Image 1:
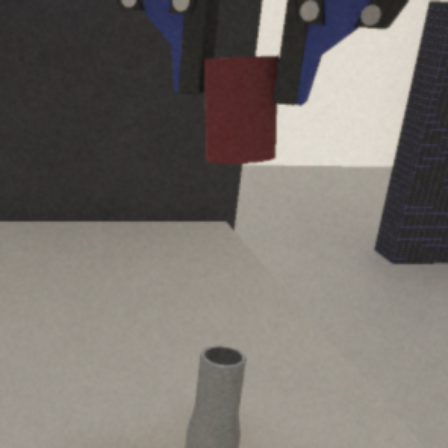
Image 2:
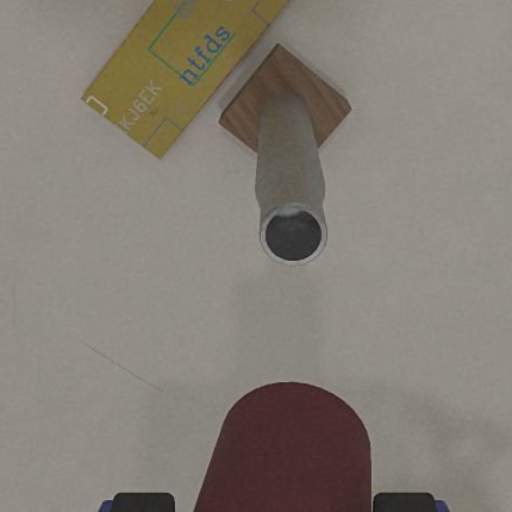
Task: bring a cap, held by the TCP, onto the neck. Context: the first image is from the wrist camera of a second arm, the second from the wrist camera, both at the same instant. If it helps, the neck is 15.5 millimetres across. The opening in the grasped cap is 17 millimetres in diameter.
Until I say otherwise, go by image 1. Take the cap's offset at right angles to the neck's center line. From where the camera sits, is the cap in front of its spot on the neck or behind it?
in front

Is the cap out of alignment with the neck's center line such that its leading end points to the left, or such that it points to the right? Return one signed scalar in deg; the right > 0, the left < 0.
+7

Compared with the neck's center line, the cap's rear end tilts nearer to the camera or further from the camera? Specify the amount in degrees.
5° further

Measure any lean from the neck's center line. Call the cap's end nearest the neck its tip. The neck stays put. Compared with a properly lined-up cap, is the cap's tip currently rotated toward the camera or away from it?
The tip is rotated 5° toward the camera.
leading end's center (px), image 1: [240, 159]
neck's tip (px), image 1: [223, 355]
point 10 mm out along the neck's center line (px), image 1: [226, 328]
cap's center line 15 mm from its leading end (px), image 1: [241, 104]
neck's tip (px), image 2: [293, 235]
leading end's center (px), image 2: [294, 447]
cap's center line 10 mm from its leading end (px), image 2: [286, 501]
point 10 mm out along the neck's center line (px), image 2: [294, 253]
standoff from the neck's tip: 65.4 mm
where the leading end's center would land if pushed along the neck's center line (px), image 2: [286, 246]
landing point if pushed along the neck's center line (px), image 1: [216, 358]

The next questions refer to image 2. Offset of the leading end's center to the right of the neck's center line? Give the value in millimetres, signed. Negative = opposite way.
-1.8

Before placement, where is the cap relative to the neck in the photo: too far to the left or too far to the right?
It's too far to the left.
